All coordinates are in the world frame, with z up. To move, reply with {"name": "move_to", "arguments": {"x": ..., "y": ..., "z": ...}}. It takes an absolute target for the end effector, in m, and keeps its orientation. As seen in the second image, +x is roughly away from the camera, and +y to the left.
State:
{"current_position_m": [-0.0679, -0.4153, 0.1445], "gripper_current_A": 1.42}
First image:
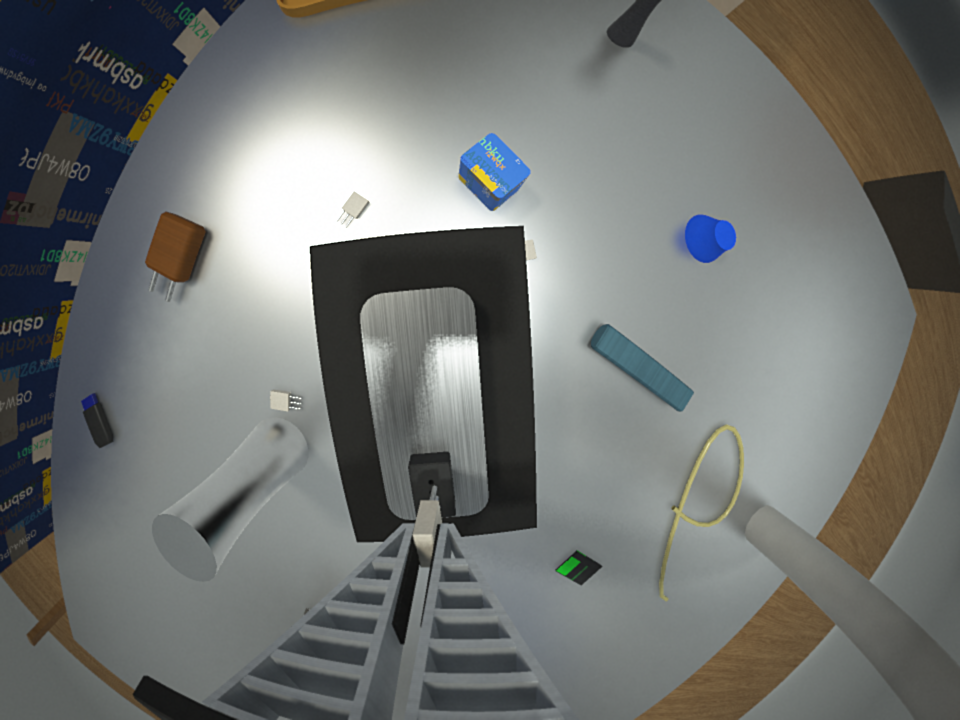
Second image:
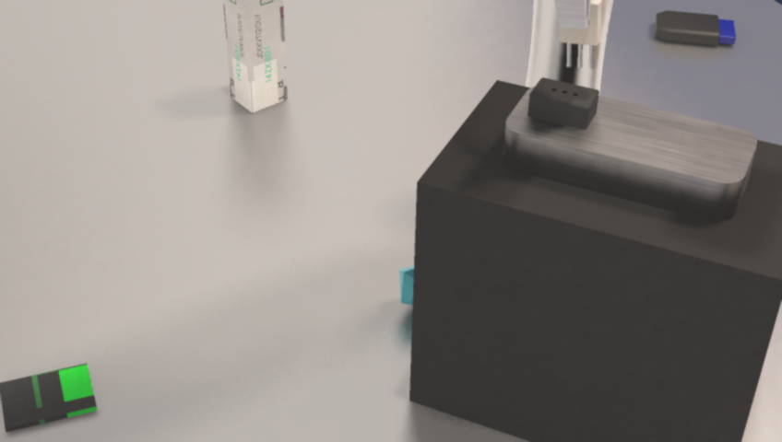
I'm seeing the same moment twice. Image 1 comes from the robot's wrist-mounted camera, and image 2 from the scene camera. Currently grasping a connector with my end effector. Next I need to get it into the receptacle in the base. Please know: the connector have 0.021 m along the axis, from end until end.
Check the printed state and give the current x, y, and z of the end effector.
[-0.0679, -0.4153, 0.1445]
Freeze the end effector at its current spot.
{"name": "move_to", "arguments": {"x": -0.0679, "y": -0.4153, "z": 0.1445}}
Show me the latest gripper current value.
1.42 A
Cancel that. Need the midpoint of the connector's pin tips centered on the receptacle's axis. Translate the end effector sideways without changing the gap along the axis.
{"name": "move_to", "arguments": {"x": -0.0645, "y": -0.4121, "z": 0.1445}}
